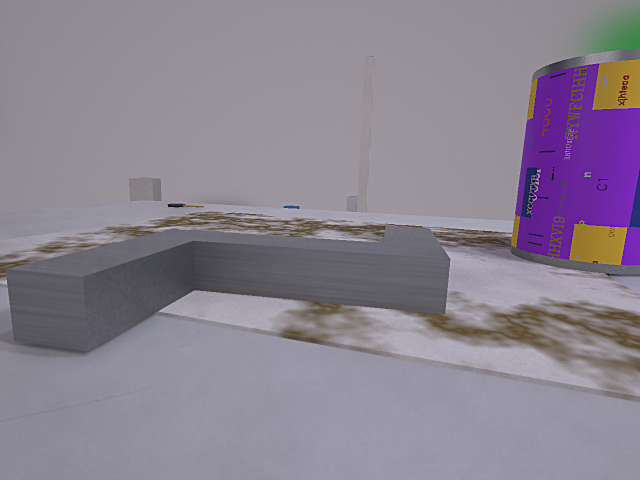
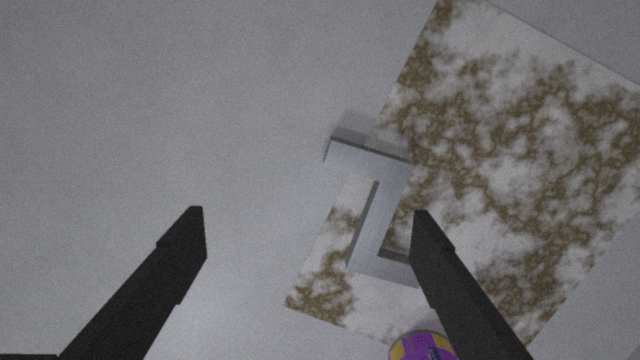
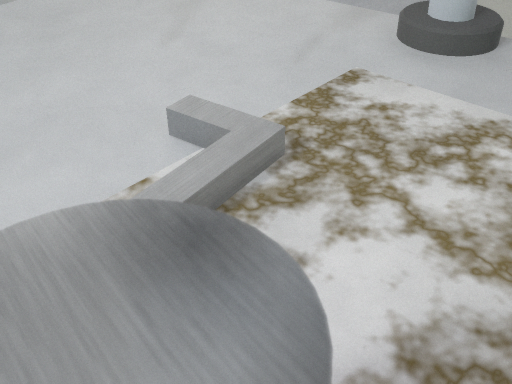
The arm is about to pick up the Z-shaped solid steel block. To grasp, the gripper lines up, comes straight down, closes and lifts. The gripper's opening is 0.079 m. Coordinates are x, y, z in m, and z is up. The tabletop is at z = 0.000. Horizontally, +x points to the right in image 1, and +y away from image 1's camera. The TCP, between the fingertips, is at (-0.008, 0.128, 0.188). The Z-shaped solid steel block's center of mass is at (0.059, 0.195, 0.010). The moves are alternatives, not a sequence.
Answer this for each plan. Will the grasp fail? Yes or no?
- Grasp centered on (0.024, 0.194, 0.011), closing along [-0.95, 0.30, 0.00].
Yes
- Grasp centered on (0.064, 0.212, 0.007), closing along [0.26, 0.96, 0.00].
No
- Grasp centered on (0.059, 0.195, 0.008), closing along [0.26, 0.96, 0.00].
No
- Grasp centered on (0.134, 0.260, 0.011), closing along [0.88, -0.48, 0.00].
Yes
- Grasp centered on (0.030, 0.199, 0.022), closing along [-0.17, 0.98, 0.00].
Yes
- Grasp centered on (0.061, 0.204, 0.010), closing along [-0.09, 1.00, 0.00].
No
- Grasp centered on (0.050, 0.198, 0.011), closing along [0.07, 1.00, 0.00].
No
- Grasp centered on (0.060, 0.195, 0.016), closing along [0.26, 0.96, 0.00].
No
